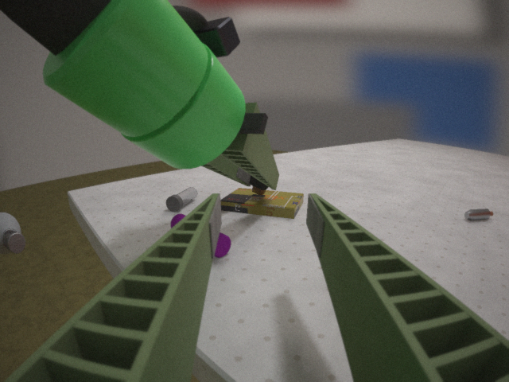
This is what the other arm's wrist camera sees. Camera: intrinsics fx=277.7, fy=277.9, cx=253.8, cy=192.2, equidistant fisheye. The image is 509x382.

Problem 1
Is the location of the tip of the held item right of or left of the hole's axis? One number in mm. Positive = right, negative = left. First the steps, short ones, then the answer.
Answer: Tip at (257, 191), hole at (258, 195)
Gap along the axis ≈ 4.6 mm
Pushed straight in, it lands at (257, 196)
Its miss has a component of 0.3 px left
Scale that way ≈ 0.92 px/mm
Offset = 0.3 / 0.92 = 0.3 mm
Final answer: -0.3

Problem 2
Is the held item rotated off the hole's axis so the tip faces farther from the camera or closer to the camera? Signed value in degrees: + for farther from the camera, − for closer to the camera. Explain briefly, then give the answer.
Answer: If it were straight, the held item would be seen about 74° from end-on
It's seen about 52° from end-on
Its top leans 74 - 52 = 22° closer to the camera, so its tip points farther from the camera
Final answer: 22

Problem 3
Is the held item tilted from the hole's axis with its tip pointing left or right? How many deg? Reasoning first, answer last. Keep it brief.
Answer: Tip at (257, 191)
10 mm back along its center line: (259, 184)
If it were straight, that would be at (257, 182)
The difference has a component of 1.5 px right
At about 0.94 px/mm, that's 1.5 / 0.94 = 1.6 mm
Its top leans asin(1.6 / 10) = 9° that way, so its tip points left
Final answer: 9 deg left
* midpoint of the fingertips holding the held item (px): (262, 180)
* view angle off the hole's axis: 73 deg
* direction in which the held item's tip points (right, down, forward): [-0.15, 0.77, 0.62]
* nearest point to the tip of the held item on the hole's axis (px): (258, 191)
